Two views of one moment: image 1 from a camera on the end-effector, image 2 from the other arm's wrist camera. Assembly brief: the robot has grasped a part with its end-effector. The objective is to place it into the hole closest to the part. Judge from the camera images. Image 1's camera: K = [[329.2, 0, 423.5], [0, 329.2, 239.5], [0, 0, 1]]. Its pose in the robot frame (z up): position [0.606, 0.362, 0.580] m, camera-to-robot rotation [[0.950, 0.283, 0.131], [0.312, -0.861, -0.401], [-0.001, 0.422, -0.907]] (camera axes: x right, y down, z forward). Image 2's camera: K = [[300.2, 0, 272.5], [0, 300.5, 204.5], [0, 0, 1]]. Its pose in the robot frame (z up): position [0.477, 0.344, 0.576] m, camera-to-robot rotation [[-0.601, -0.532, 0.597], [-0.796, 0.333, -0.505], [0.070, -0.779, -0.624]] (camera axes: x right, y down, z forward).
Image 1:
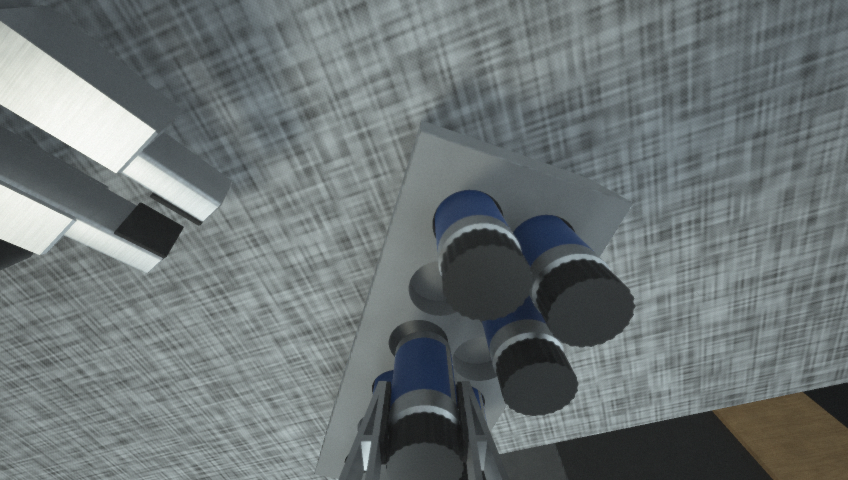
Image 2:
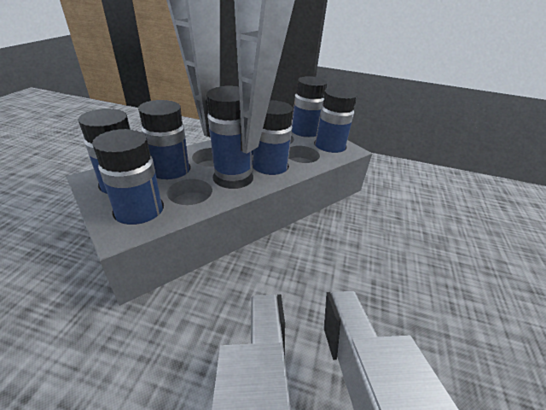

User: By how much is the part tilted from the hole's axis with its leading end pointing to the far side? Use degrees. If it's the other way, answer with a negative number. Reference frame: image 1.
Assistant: 3
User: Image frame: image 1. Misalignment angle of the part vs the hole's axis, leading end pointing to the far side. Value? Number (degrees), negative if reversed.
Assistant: 3
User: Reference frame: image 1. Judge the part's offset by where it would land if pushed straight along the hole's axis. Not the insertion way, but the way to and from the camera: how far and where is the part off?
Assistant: 3 mm too far from the camera
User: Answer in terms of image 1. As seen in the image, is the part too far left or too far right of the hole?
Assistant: Too far right
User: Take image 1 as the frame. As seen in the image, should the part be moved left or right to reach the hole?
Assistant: Left
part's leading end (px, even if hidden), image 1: (423,351)
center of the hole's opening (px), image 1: (418,343)
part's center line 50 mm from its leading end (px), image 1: (424,443)
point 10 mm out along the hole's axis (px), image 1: (418,358)
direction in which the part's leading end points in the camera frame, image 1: [-0.01, -0.37, 0.93]
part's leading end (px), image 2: (233,172)
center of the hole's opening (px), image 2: (233,177)
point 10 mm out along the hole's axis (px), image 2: (233,165)
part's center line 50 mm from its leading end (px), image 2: (228,108)
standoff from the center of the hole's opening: 2 mm
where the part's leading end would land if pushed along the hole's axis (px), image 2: (233,174)
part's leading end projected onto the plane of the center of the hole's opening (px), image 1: (423,348)
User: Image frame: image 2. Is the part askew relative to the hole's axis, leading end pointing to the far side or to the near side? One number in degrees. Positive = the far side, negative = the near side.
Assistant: 2
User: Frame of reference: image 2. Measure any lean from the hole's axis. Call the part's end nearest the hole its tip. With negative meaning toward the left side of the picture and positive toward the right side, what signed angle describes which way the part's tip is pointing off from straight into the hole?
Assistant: +3°
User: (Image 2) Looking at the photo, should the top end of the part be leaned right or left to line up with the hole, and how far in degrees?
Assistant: Right, 3°
